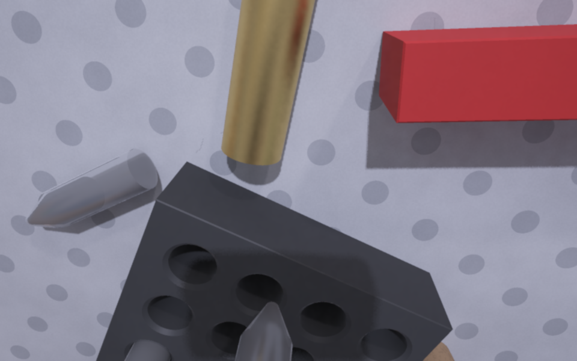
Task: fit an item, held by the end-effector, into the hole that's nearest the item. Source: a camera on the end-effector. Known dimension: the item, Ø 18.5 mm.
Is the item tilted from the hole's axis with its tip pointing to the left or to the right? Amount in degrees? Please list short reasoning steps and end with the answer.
Tip at (272, 306)
20 mm back along its center line: (264, 352)
If it were straight, that would be at (265, 348)
The difference has a component of 0.7 px to the left
At about 2.93 px/mm, that's 0.7 / 2.93 = 0.2 mm
Its back end leans asin(0.2 / 20) = 1° that way, so its tip points to the right
=> right, 1°
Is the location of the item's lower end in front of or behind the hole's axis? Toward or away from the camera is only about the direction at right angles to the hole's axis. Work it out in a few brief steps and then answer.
Tip at (272, 306), hole at (258, 296)
Gap along the axis ≈ 5.9 mm
Pushed straight in, it lands at (273, 295)
Its miss has a component of 3.3 px toward the viewer
Scale that way ≈ 1.91 px/mm
Offset = 3.3 / 1.91 = 1.7 mm
=> in front
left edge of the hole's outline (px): (234, 291)
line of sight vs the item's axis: 49°
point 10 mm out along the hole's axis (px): (255, 314)
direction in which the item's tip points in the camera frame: [0.09, -0.51, 0.86]
